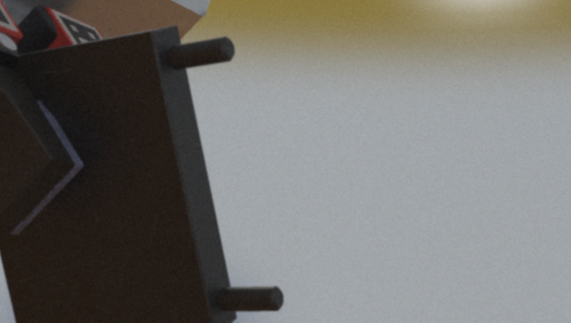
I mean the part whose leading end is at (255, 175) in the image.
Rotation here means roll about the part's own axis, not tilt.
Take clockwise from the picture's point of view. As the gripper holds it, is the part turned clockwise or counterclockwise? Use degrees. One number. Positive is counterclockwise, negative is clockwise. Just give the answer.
23

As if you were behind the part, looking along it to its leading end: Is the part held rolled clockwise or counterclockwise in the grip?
clockwise

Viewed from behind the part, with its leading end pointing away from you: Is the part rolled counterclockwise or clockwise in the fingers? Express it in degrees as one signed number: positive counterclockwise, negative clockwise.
-23

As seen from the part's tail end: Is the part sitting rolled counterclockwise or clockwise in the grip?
clockwise

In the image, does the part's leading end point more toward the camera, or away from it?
toward
